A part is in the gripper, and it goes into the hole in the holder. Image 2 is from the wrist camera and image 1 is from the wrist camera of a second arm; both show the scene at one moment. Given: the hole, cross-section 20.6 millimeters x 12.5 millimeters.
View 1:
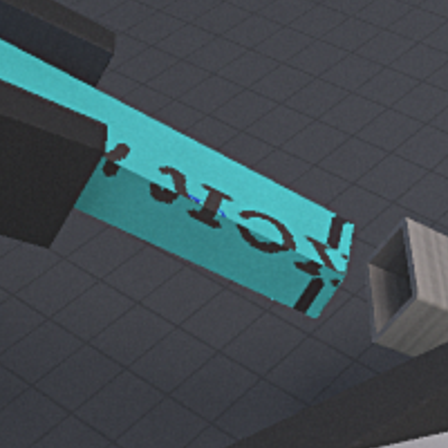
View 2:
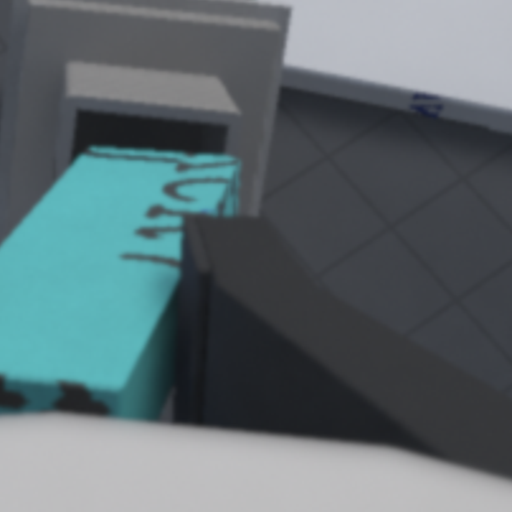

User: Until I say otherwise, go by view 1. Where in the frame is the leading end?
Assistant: (336, 270)
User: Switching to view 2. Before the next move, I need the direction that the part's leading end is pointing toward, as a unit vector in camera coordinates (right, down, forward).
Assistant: [0.31, -0.36, 0.88]
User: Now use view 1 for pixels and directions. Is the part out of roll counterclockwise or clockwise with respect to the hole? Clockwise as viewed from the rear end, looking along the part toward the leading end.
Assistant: Counterclockwise
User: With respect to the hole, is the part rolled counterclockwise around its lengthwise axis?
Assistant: Yes
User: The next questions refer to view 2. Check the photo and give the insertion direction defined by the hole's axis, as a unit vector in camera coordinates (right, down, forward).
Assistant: [0.08, -0.32, 0.94]
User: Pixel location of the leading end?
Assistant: (161, 195)
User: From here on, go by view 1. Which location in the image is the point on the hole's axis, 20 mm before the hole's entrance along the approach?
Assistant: (298, 240)
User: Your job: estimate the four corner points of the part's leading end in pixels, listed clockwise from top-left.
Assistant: (355, 224), (345, 276), (316, 319), (328, 265)
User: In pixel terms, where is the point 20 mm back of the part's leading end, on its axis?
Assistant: (236, 221)
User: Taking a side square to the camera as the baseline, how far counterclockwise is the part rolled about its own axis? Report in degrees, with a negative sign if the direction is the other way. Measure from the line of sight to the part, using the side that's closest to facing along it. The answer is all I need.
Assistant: -31
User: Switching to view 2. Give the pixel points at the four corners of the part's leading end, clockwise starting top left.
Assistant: (88, 147), (240, 157), (235, 244), (86, 232)
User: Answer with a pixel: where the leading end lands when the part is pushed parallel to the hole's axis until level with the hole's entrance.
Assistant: (156, 177)
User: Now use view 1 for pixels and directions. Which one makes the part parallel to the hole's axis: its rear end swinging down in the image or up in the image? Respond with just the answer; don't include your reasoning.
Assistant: Down
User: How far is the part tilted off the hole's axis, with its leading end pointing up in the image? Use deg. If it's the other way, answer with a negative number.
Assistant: -4
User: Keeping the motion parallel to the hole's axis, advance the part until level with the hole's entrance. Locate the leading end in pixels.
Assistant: (385, 290)
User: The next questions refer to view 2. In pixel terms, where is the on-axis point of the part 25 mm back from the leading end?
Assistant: (122, 256)
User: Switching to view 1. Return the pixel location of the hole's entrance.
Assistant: (389, 278)
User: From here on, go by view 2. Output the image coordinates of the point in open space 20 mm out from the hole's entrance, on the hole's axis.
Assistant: (154, 196)
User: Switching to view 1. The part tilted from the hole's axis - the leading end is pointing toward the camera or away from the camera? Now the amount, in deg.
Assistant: Toward, 13°
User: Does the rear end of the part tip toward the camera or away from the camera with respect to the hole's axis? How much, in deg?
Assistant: Away, 13°
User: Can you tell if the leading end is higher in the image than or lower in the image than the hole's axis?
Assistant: Lower
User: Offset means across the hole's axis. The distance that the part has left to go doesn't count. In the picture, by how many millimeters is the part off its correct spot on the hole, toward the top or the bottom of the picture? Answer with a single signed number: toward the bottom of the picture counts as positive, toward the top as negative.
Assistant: +2.5 mm
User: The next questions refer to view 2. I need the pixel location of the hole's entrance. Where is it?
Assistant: (146, 162)
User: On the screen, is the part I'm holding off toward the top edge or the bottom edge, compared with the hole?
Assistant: bottom
